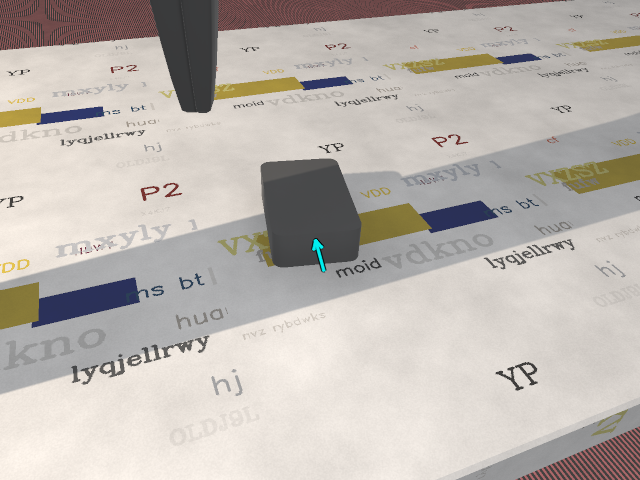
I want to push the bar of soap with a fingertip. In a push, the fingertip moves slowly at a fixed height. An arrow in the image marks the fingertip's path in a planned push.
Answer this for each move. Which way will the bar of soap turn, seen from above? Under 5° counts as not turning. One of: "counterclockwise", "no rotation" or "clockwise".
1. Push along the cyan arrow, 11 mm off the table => no rotation
